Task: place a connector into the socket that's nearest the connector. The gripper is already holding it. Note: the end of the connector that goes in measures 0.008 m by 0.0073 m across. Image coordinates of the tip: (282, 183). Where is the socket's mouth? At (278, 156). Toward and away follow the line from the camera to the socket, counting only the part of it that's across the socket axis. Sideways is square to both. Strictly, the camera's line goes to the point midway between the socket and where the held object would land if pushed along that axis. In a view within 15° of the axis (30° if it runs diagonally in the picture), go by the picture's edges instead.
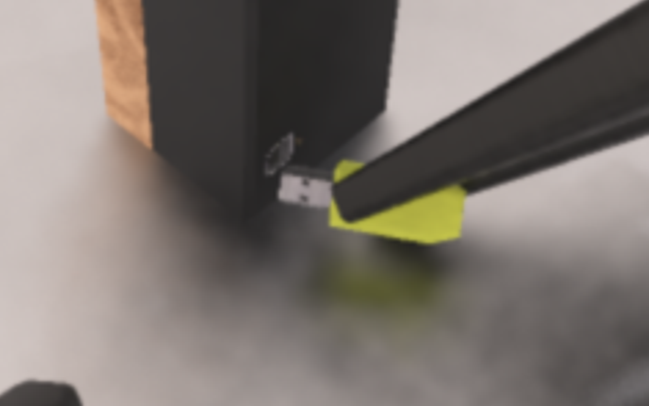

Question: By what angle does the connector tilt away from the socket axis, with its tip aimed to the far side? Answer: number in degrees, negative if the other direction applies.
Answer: -16
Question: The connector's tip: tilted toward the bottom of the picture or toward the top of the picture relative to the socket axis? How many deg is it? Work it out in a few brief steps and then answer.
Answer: Tip at (282, 183)
30 mm back along its center line: (415, 206)
If it were straight, that would be at (385, 260)
The difference has a component of 62.3 px toward the top of the picture
At about 4.54 px/mm, that's 62.3 / 4.54 = 13.7 mm
Its back end leans asin(13.7 / 30) = 27° that way, so its tip points toward the bottom of the picture
So: 27° down
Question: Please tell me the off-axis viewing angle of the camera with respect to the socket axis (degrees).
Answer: 65
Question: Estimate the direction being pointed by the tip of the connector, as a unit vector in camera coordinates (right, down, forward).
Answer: [-0.95, -0.14, 0.30]
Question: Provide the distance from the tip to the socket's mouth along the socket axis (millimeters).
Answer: 4.8
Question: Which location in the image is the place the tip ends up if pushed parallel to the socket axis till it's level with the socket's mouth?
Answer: (267, 172)
